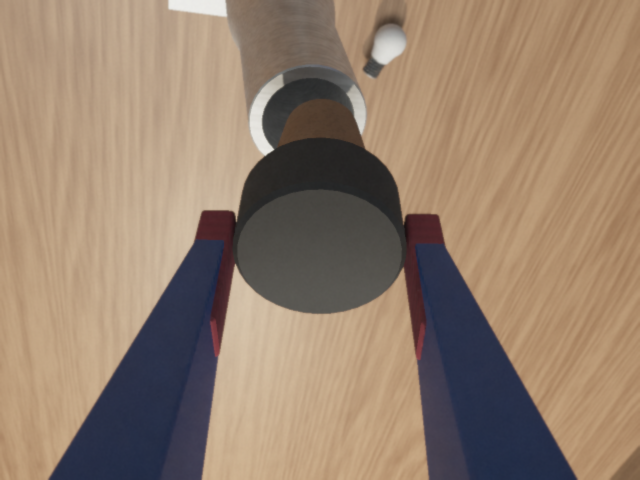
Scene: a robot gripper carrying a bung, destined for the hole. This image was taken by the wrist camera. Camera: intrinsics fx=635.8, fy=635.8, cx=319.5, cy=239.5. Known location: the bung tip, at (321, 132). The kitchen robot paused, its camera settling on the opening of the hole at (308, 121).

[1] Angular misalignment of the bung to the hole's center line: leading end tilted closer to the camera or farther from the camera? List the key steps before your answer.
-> If it were straight, the bung would be seen about 33° from end-on
It's seen about 30° from end-on
Its rear end leans 33 - 30 = 3° closer to the camera, so its leading end points farther from the camera
So: farther
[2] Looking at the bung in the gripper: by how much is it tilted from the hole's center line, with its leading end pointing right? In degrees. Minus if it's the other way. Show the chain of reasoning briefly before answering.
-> Leading end at (321, 132)
30 mm back along its center line: (320, 205)
If it were straight, that would be at (342, 207)
The difference has a component of 20.8 px left
At about 4.79 px/mm, that's 20.8 / 4.79 = 4.3 mm
Its rear end leans asin(4.3 / 30) = 8° that way, so its leading end points right
So: 8
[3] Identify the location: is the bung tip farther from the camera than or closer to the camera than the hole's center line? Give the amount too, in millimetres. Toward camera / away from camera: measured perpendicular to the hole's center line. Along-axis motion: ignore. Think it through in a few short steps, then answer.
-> Leading end at (321, 132), hole at (308, 121)
Gap along the axis ≈ 7.5 mm
Pushed straight in, it lands at (317, 116)
Its miss has a component of 1.9 px closer to the camera
Scale that way ≈ 3.43 px/mm
Offset = 1.9 / 3.43 = 0.6 mm
So: closer, 0.6 mm
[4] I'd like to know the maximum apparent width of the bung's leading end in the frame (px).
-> 73 px
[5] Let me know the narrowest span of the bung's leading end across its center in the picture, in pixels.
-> 64 px
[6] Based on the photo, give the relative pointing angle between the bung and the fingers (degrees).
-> 0°
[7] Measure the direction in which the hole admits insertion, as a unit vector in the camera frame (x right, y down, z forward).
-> [-0.14, -0.65, 0.75]
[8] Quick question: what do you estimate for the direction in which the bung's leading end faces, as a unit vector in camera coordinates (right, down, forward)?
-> [0.01, -0.64, 0.77]
